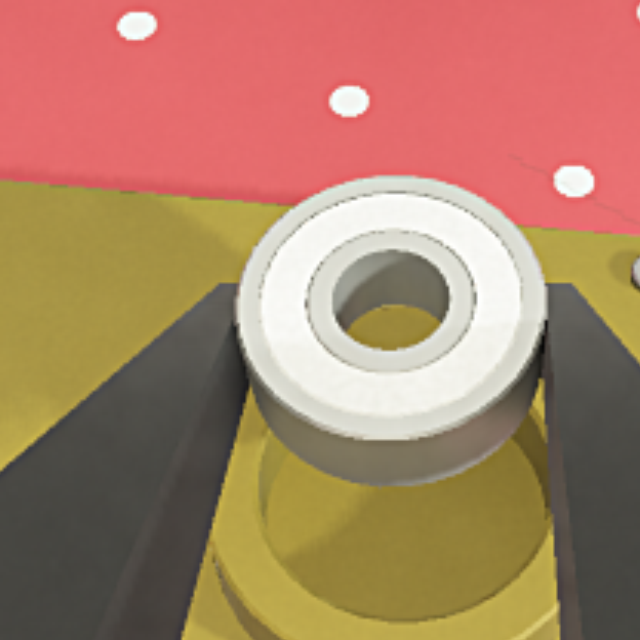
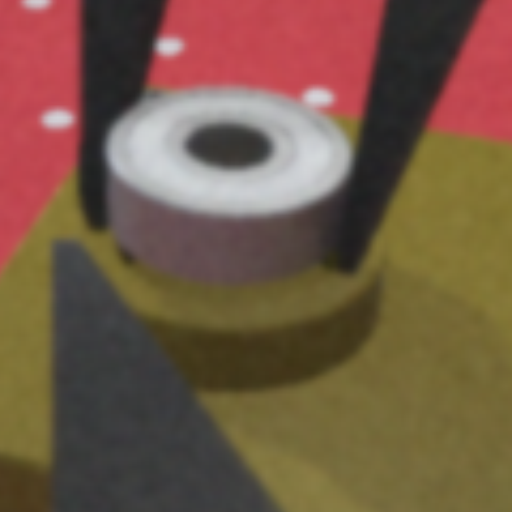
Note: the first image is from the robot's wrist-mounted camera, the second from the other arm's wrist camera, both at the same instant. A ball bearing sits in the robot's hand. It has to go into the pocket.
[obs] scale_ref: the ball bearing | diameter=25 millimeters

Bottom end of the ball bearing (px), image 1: (396, 352)
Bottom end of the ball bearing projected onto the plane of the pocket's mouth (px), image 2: (223, 273)
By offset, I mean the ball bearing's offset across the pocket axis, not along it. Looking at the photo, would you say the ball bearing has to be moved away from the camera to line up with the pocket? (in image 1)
No
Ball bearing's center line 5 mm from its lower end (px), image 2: (227, 175)
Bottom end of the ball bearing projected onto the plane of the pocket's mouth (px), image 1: (396, 397)
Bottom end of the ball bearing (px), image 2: (224, 214)
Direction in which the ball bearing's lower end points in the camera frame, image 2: [0.01, 0.81, 0.59]
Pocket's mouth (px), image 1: (406, 475)
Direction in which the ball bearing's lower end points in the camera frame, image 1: [0.00, 0.53, 0.85]
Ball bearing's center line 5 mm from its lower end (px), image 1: (393, 322)
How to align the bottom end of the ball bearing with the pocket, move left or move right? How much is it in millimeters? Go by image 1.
Right, 0.7 mm
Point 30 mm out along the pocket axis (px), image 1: (403, 286)
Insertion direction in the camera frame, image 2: [0.05, 0.81, 0.58]
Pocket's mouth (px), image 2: (229, 233)
